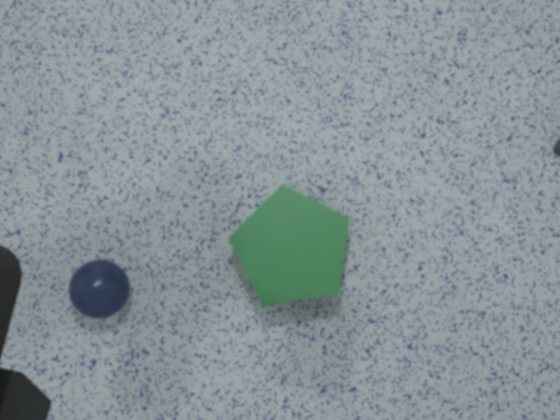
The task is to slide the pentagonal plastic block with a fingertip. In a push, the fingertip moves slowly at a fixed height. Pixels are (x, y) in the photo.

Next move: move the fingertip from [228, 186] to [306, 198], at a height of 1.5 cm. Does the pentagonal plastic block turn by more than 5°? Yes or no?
Yes
